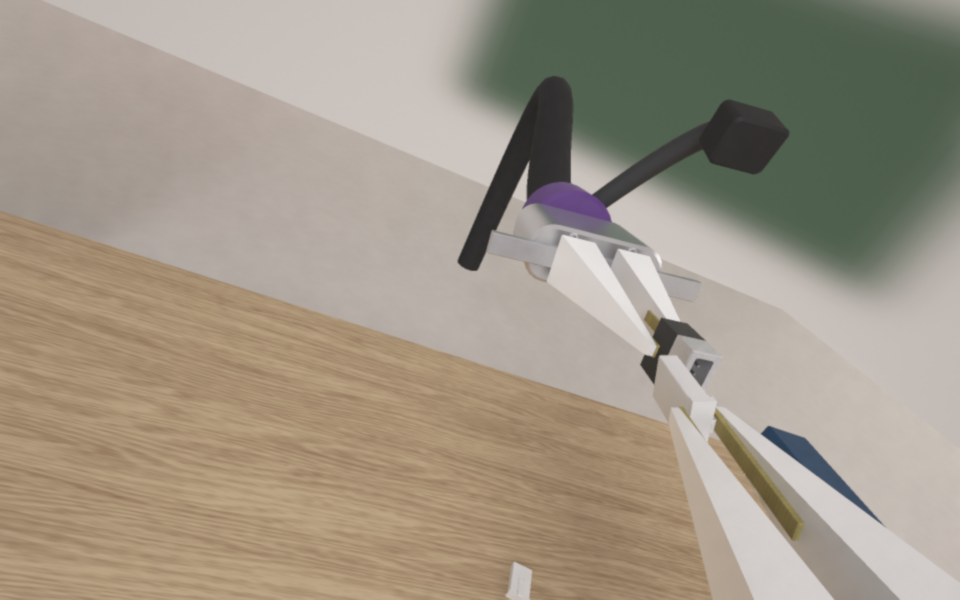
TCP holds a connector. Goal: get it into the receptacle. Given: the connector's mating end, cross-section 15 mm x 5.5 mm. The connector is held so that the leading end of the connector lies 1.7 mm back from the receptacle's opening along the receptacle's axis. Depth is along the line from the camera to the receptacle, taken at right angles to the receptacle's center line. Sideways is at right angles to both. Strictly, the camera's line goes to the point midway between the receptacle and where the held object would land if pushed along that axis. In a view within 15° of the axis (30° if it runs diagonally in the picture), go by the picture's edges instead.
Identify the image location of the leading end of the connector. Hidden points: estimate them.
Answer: (664, 376)

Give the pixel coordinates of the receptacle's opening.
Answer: (694, 380)

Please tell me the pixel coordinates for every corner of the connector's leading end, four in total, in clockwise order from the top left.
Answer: (658, 355), (677, 354), (669, 396), (652, 396)

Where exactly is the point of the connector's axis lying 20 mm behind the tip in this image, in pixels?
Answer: (692, 418)

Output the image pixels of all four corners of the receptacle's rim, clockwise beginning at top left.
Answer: (696, 357), (714, 361), (692, 403), (675, 399)

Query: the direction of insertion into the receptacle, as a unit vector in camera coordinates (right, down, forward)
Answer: [-0.05, -0.39, 0.92]

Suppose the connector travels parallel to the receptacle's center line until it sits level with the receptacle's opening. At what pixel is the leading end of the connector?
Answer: (662, 373)

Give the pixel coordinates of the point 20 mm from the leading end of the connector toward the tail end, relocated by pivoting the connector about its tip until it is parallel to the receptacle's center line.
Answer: (695, 417)

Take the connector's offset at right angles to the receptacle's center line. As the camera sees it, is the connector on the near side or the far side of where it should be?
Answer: the near side

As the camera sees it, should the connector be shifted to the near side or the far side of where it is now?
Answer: the far side

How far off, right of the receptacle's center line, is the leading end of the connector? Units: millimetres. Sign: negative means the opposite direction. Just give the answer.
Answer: -6.2

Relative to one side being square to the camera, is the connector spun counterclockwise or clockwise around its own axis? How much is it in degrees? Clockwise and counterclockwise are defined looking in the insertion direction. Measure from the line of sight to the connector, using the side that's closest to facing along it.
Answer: clockwise, 35 deg

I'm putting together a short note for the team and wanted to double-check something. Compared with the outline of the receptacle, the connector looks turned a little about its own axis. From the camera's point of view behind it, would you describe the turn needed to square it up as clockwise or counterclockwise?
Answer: Clockwise

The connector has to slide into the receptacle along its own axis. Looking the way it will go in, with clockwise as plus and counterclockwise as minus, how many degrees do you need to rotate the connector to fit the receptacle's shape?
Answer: +16°

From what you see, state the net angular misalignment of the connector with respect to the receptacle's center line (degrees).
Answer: 2 deg
